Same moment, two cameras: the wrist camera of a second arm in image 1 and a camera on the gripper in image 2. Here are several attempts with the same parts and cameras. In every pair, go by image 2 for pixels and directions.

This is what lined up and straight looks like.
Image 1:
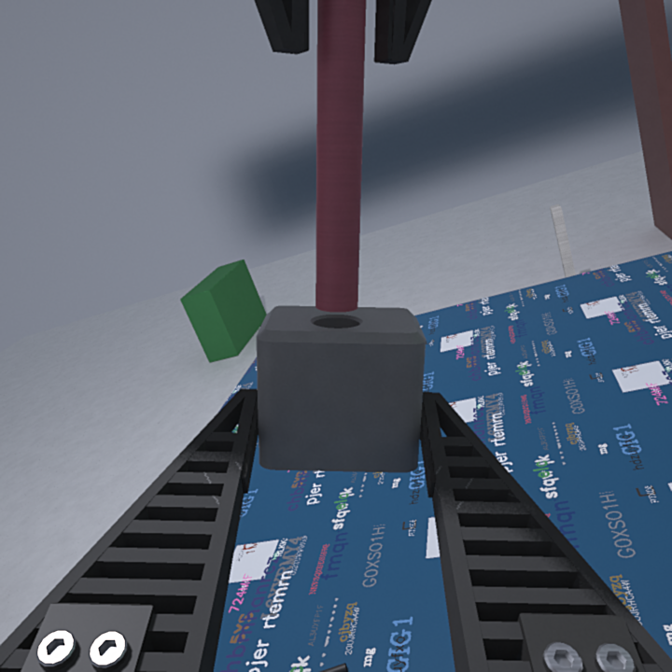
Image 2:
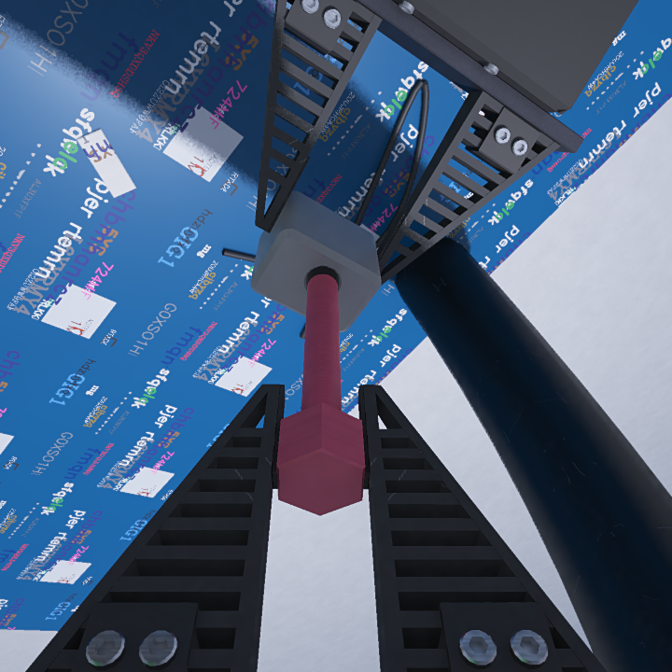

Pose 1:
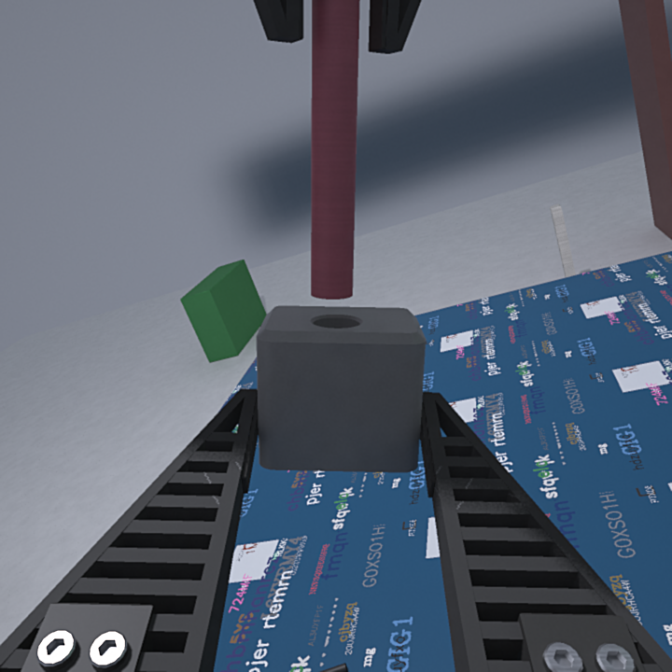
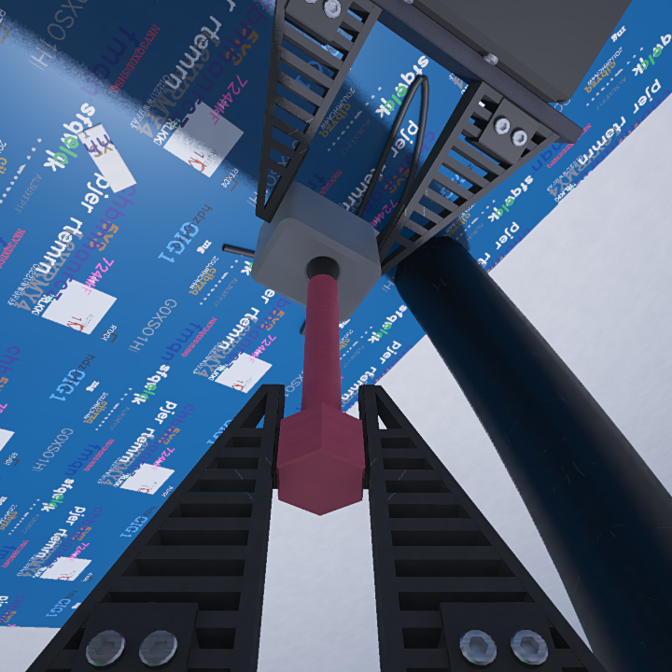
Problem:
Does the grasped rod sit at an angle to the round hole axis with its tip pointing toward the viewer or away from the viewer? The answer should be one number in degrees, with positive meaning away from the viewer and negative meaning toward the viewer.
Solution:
0

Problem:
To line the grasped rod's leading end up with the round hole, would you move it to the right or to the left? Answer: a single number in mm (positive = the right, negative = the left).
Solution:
0.0

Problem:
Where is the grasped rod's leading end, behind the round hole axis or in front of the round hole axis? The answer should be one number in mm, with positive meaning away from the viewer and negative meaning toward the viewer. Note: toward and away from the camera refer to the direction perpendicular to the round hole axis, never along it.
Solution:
+2.6
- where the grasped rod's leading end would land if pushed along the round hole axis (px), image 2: (322, 278)
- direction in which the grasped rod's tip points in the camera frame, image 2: [-0.01, -0.57, 0.82]
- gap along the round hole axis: 6.0 mm

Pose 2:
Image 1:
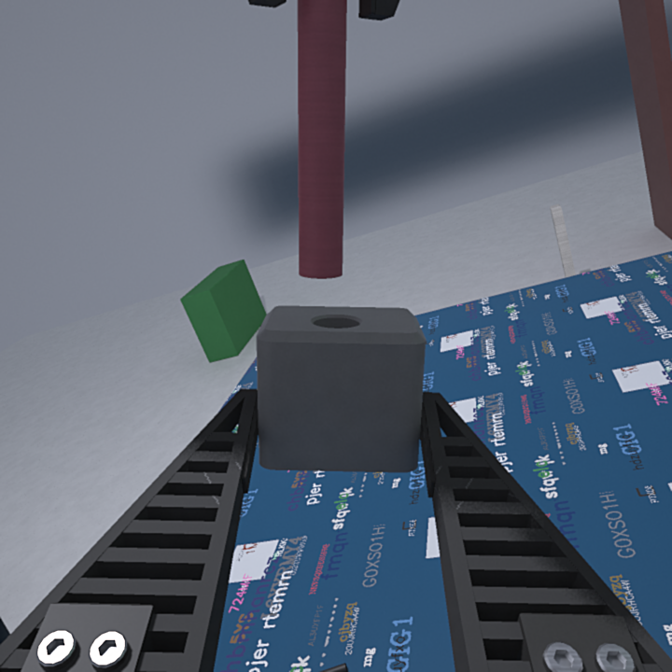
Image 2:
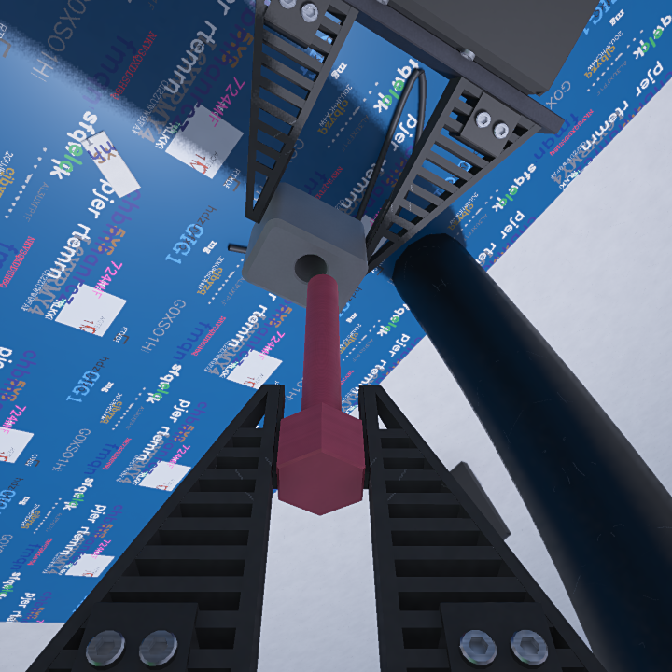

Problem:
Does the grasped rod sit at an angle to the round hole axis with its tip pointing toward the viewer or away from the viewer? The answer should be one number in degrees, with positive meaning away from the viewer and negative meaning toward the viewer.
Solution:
+1

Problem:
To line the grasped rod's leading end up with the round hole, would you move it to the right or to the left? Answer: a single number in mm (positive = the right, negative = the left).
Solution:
-4.3
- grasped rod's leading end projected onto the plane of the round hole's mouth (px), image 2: (323, 270)
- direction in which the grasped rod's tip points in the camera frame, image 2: [-0.01, -0.57, 0.82]
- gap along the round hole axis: 11.8 mm
